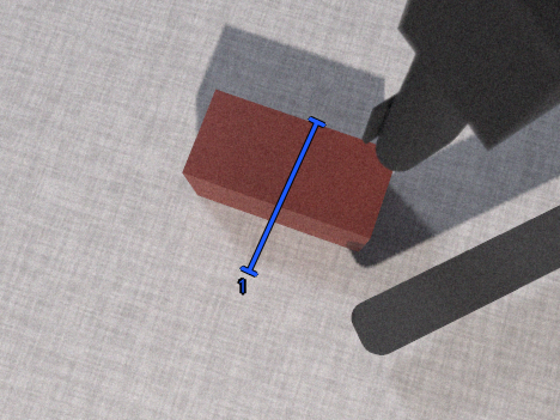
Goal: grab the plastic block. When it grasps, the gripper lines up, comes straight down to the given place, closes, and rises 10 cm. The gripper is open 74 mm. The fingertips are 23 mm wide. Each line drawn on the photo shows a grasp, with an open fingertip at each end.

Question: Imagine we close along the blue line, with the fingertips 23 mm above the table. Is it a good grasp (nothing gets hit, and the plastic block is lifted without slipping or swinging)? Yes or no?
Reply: Yes
